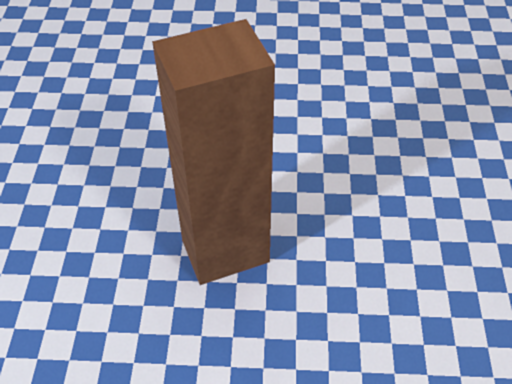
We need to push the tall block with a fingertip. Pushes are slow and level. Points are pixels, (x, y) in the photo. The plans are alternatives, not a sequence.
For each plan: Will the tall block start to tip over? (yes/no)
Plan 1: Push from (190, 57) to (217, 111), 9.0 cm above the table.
yes
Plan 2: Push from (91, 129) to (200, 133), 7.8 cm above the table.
yes
